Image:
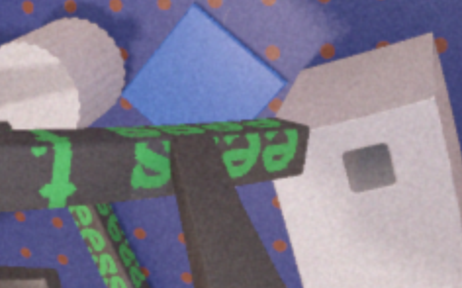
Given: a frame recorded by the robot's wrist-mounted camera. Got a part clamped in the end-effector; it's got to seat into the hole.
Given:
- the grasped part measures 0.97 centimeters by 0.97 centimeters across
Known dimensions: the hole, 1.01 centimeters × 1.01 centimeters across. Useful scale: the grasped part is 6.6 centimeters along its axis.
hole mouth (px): [368, 169]
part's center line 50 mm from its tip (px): [60, 166]
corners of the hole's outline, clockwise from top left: [340, 153], [386, 142], [396, 185], [351, 195]
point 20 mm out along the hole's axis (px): [358, 216]
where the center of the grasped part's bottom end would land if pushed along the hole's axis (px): [300, 118]
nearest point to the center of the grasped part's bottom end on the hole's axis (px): [361, 202]
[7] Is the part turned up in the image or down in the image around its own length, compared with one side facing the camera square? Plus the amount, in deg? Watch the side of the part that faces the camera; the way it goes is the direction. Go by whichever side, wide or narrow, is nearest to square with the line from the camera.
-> down, 18°
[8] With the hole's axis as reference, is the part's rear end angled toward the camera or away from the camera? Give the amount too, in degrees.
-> toward, 7°
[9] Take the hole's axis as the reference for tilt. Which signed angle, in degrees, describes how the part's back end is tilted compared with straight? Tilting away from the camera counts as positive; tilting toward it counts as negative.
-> -7°
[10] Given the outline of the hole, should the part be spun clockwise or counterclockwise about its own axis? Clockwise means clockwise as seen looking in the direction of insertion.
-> counterclockwise
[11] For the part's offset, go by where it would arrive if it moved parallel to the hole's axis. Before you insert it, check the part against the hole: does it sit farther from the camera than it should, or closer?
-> Closer
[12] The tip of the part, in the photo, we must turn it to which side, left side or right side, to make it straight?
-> left
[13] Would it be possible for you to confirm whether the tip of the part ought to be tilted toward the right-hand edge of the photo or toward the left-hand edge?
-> It ought to be tilted toward the left-hand edge.
